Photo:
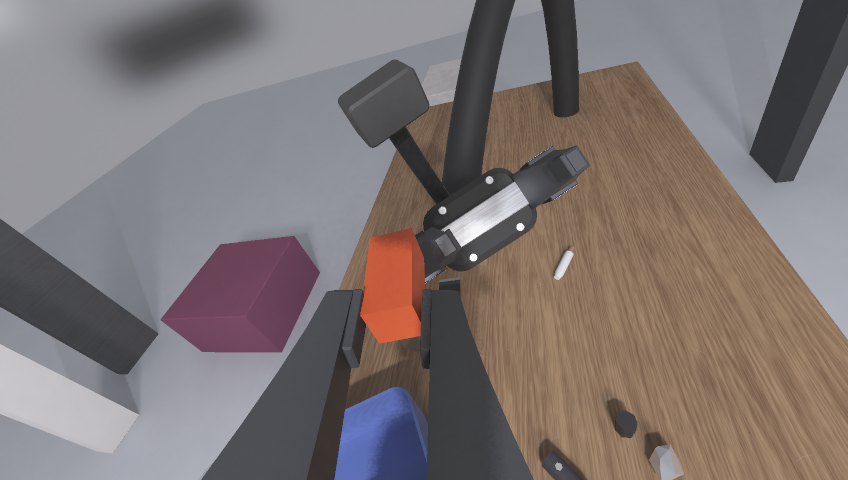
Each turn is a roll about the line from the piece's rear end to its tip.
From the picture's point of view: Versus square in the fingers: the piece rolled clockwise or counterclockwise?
counterclockwise
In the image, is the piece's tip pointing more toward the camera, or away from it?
away
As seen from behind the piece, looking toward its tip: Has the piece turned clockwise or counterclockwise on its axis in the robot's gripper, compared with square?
counterclockwise
